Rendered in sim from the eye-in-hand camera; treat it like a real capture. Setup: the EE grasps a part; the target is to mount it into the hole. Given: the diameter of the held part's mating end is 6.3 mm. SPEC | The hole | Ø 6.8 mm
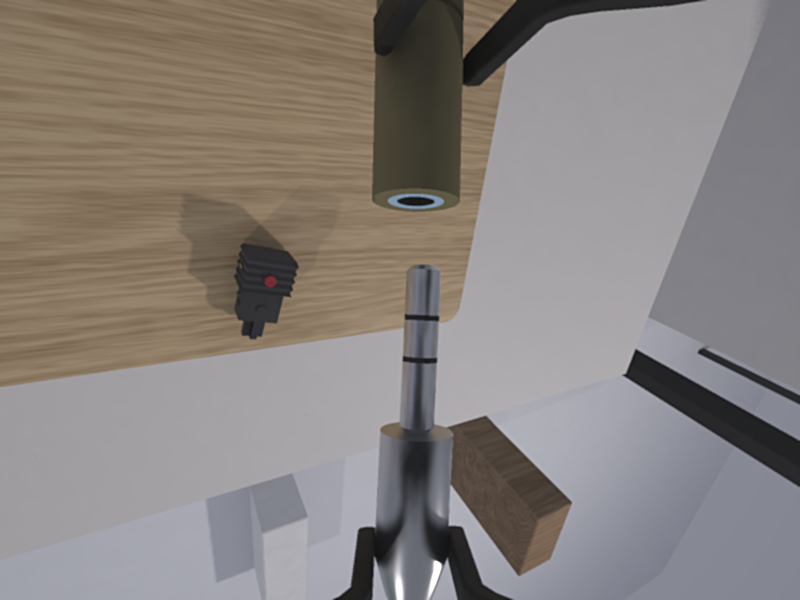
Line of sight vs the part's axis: 83°
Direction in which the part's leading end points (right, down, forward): [0.05, -1.00, 0.03]
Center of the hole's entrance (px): (415, 201)
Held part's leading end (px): (424, 265)
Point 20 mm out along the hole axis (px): (413, 313)
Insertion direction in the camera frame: [0.02, -1.00, 0.02]
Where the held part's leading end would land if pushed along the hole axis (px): (425, 204)
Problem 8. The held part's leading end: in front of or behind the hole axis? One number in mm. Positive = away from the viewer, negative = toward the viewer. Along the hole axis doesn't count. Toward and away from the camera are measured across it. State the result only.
2.0
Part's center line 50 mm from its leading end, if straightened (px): (418, 541)
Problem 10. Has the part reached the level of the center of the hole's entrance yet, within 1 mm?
No
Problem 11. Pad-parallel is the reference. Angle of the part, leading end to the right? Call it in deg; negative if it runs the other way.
2
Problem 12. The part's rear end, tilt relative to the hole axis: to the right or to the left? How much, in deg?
Left, 1°
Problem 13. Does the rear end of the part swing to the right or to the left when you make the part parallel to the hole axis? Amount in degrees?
Right, 1°
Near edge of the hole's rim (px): (415, 196)
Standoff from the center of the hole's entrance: 11.3 mm
